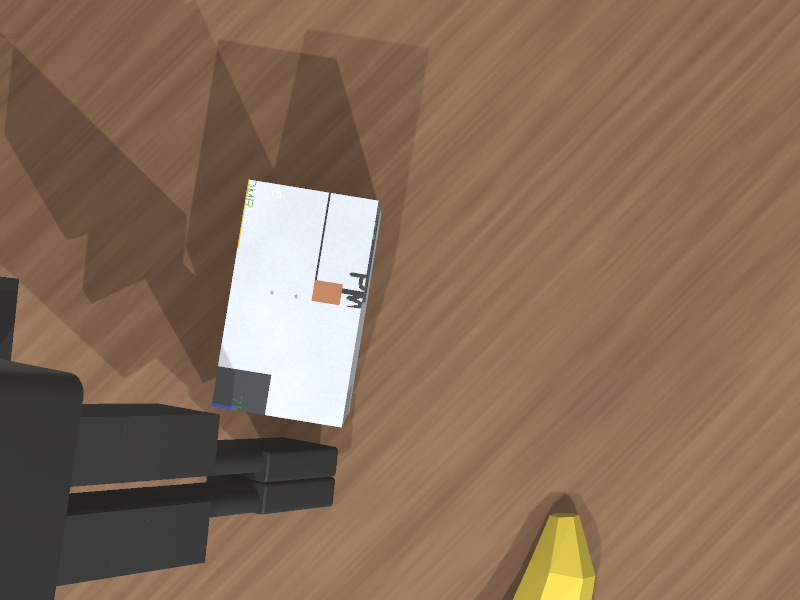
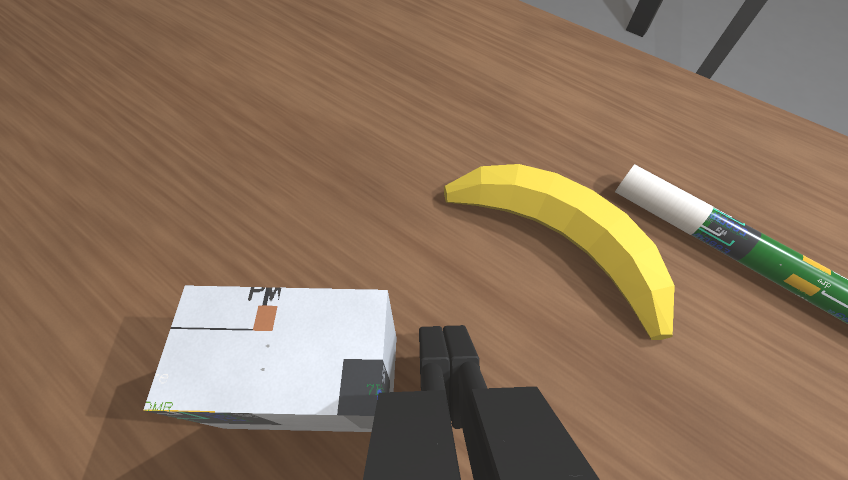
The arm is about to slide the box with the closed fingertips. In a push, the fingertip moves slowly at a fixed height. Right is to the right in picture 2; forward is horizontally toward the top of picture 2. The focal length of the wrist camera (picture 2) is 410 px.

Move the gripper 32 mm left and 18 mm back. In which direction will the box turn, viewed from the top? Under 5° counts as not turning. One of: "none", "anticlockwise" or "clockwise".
clockwise

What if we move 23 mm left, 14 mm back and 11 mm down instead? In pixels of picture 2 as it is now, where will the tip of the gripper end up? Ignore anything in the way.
(383, 397)

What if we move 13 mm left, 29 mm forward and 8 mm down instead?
(411, 294)

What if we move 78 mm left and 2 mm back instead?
(244, 359)
